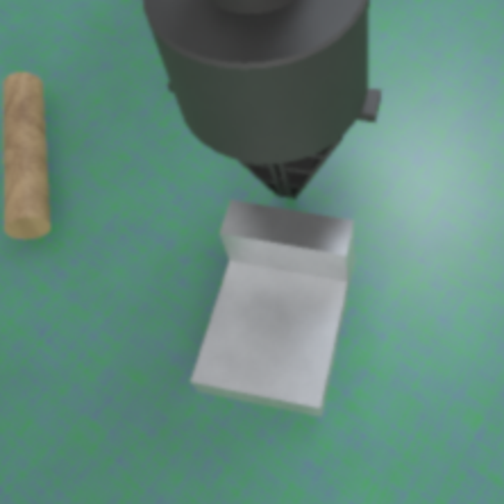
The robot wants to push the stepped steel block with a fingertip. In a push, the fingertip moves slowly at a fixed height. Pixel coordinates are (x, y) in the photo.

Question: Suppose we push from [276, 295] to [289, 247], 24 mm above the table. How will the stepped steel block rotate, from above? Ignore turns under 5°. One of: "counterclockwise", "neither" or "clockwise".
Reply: neither

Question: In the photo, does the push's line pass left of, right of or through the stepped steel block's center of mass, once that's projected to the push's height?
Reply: Through it

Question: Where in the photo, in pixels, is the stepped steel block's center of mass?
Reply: [282, 294]

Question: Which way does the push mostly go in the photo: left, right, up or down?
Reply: up
